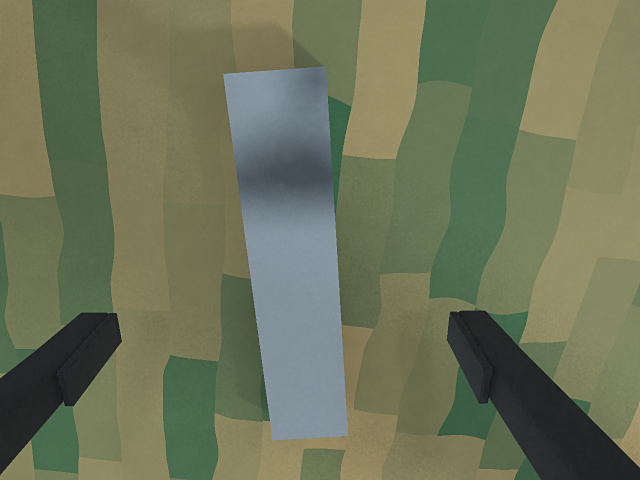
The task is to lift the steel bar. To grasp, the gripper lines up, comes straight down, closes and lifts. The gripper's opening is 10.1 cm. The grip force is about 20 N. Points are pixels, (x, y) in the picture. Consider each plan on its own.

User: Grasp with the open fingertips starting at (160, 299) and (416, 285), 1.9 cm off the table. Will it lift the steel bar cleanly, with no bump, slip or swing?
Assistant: No.

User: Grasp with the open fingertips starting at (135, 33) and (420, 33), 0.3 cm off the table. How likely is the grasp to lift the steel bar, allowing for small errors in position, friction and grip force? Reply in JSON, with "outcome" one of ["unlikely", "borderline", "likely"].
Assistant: {"outcome": "unlikely"}

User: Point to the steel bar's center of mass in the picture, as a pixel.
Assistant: (296, 274)
